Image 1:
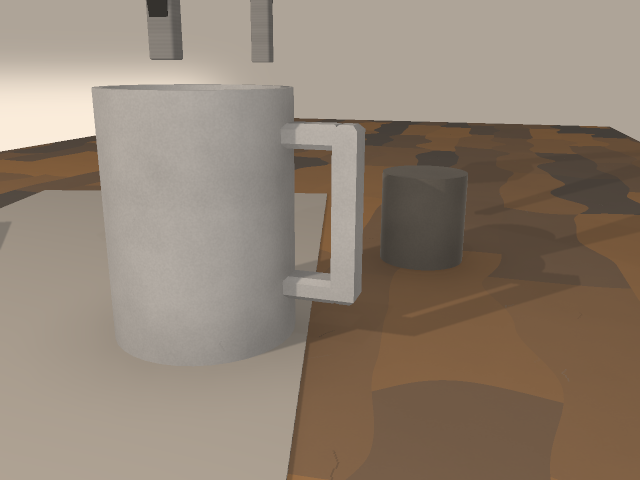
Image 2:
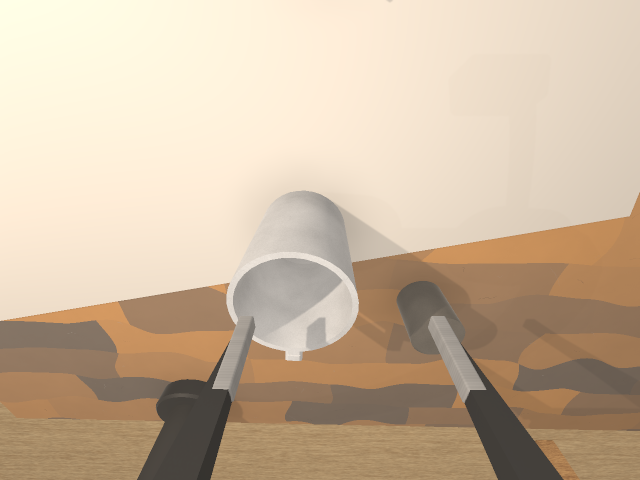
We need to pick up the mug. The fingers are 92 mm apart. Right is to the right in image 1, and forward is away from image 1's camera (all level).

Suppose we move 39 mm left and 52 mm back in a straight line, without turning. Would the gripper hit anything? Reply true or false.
false
